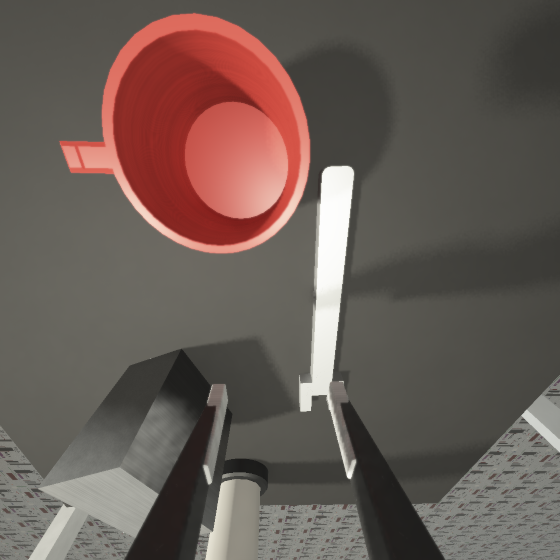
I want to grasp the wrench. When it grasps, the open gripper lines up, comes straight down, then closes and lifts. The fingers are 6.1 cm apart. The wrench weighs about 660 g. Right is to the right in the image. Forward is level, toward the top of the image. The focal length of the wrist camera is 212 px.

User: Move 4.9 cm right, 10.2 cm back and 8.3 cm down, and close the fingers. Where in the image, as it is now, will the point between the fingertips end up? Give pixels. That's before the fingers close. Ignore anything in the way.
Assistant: (318, 383)

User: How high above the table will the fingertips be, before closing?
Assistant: 0.5 cm

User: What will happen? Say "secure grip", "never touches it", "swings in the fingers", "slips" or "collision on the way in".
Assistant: swings in the fingers

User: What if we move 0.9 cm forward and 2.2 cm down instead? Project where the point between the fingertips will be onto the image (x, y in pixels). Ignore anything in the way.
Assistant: (277, 353)

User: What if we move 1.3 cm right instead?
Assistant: (299, 390)

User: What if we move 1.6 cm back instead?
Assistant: (278, 408)

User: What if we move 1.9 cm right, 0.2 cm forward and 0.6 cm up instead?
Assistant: (311, 396)
